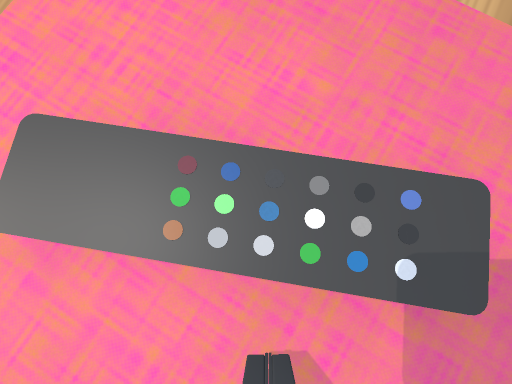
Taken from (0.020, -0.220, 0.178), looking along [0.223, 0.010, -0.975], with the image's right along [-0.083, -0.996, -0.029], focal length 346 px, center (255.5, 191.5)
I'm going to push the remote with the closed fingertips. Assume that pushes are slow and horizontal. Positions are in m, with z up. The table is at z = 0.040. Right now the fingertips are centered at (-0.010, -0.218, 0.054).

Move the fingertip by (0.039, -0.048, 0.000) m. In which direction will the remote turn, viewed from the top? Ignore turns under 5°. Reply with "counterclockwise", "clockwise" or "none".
counterclockwise

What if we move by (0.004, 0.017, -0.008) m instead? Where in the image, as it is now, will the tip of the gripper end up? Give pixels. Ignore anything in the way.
(219, 350)

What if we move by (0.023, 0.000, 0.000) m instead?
(262, 294)
